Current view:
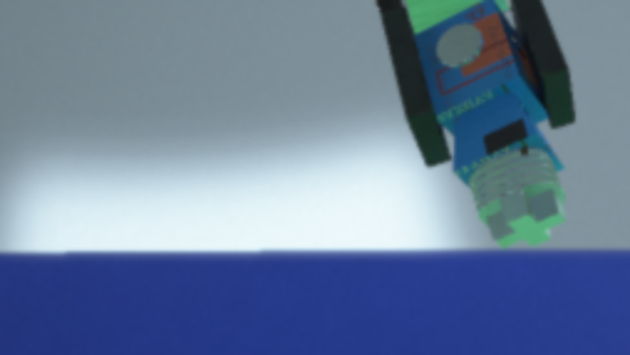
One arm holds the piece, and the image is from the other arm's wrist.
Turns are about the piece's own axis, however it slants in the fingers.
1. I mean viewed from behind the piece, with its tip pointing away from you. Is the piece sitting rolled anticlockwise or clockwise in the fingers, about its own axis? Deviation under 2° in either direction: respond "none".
Clockwise
